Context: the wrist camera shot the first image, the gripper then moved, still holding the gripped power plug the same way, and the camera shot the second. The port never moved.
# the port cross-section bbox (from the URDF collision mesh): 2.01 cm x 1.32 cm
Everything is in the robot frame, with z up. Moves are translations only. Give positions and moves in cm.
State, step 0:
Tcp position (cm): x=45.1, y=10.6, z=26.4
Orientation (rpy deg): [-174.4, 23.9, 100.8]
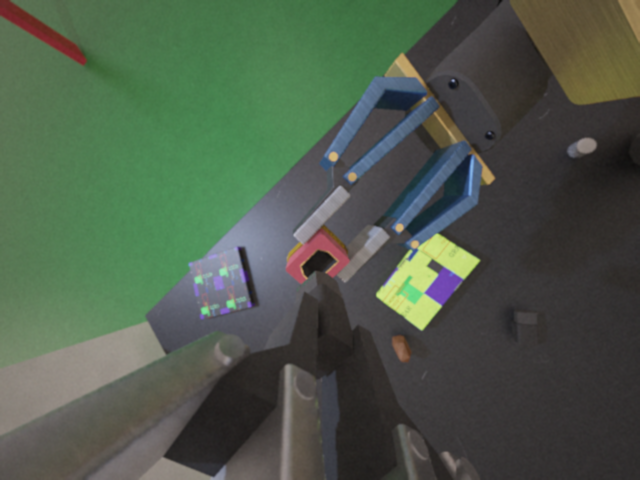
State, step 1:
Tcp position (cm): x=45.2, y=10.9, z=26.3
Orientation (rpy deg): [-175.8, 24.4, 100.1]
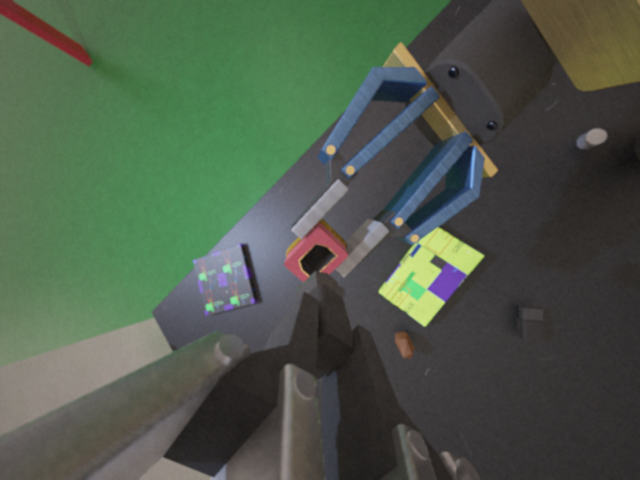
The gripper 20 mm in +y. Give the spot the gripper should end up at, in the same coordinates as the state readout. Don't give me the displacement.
x=45.2, y=12.9, z=26.3
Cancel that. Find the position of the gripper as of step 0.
x=45.1, y=10.6, z=26.4
